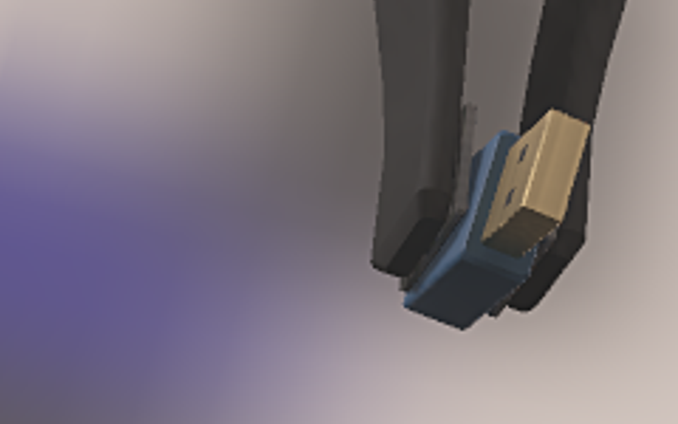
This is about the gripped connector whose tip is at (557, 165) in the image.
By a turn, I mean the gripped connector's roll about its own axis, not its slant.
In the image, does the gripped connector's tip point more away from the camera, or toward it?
toward
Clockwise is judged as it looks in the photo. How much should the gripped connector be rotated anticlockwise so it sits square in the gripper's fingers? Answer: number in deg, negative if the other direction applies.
6
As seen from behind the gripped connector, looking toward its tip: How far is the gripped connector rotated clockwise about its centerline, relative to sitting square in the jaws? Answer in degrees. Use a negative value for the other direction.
-6
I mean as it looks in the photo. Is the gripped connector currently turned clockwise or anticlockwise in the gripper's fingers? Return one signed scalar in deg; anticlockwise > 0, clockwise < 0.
-6
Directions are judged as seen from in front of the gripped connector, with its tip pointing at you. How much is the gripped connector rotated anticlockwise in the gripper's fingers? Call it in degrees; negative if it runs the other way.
-6
